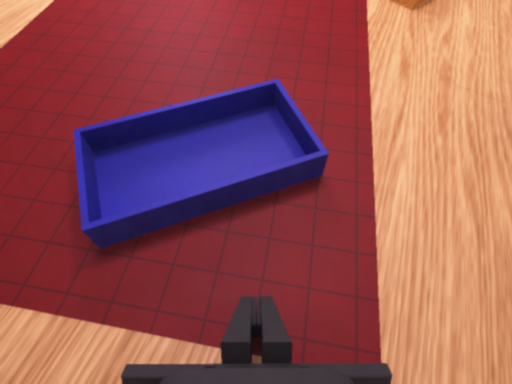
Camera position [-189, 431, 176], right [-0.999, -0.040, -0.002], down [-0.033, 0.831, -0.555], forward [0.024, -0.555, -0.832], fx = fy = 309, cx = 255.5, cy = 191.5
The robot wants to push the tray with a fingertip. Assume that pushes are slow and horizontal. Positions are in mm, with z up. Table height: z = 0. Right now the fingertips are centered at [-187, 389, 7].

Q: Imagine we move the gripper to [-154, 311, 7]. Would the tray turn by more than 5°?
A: No.

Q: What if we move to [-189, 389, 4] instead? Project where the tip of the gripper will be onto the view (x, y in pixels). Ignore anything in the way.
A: [259, 304]

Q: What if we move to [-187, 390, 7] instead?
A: [256, 303]

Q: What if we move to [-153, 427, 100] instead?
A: [93, 365]

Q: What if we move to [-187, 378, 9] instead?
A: [257, 280]
